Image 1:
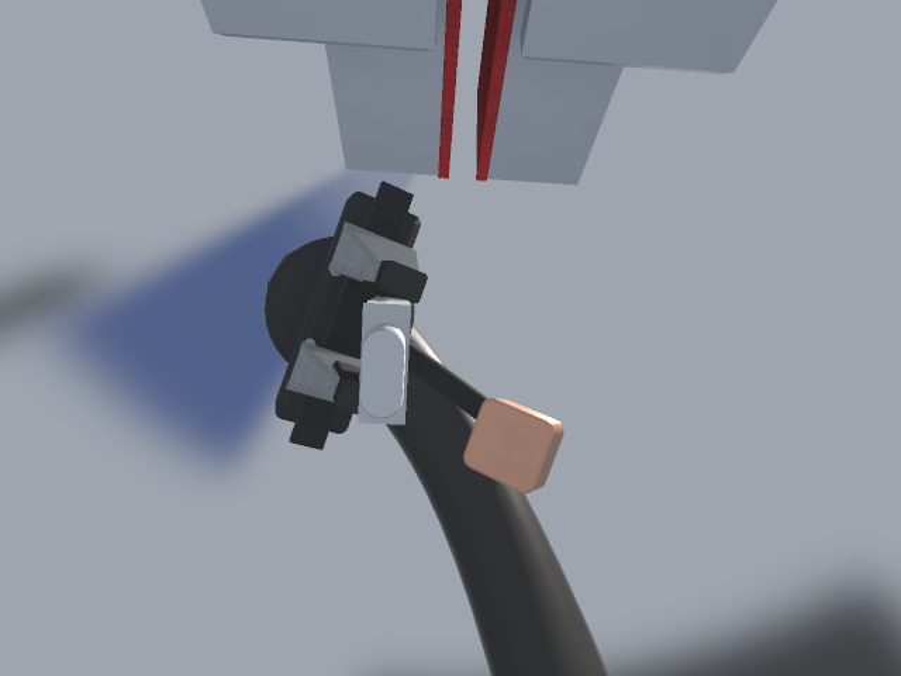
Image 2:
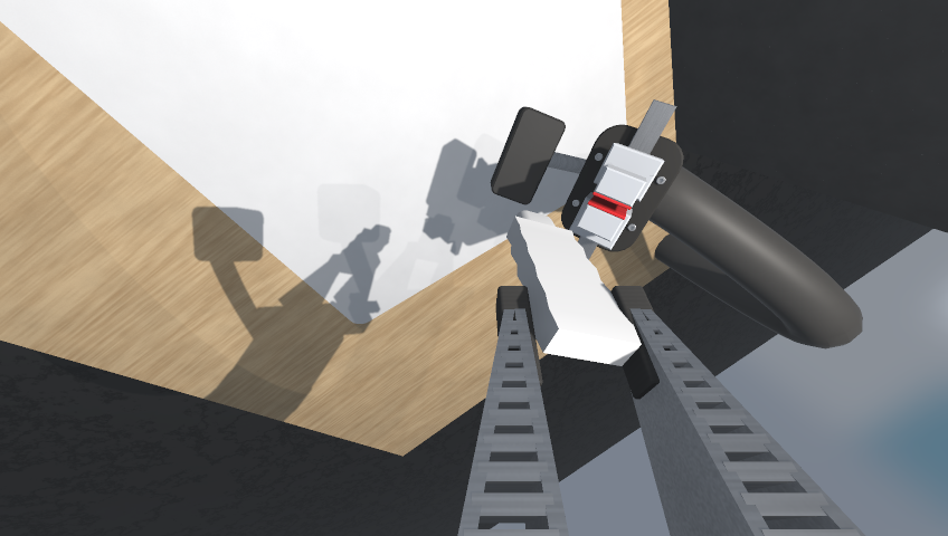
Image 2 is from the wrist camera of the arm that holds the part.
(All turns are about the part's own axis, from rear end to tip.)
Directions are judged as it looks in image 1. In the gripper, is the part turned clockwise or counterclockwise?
counterclockwise
